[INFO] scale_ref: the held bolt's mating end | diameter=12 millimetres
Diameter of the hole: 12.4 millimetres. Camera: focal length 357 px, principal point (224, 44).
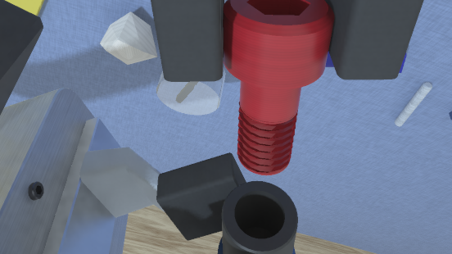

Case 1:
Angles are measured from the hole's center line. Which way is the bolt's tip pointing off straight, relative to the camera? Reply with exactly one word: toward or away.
toward

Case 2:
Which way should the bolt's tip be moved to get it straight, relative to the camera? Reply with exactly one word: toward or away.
away

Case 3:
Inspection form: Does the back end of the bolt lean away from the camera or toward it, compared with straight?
The back end leans 4° away from the camera.

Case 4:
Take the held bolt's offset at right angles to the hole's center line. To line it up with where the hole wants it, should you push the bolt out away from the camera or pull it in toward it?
Pull in

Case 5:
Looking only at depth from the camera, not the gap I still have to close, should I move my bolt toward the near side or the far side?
Toward the near side.

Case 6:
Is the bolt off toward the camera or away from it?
away
